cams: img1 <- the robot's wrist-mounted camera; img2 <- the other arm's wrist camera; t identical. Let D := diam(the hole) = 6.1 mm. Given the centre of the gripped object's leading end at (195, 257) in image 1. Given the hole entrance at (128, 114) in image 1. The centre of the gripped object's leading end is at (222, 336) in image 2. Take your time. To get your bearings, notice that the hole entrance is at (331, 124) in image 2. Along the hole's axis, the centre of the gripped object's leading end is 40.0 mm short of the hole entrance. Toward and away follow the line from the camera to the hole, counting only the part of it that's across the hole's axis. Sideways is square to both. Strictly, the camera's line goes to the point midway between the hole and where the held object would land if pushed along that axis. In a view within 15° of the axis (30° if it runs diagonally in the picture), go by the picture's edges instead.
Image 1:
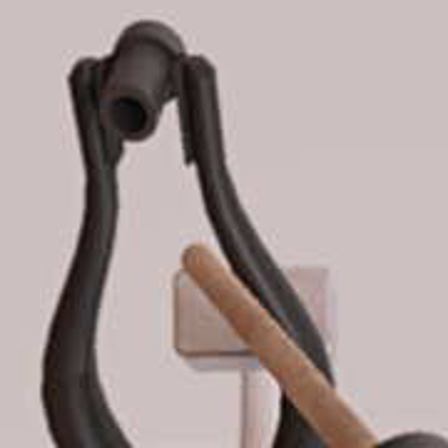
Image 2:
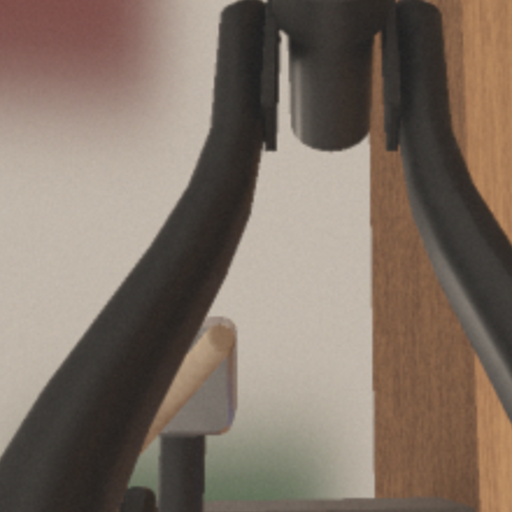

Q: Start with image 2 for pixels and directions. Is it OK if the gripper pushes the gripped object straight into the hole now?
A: Not yet. Tilt the gripped object's back end 27.8 deg right and 3.8 deg toward the camera, pivoting on its tip. Shift the gripped object 15.4 mm right and 1.3 mm away from the camera. Then push it straight in.
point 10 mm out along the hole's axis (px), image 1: (116, 142)
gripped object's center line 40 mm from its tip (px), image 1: (324, 408)
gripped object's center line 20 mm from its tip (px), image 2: (168, 400)
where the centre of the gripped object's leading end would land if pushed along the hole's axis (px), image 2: (199, 141)
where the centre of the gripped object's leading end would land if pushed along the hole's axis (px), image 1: (228, 129)
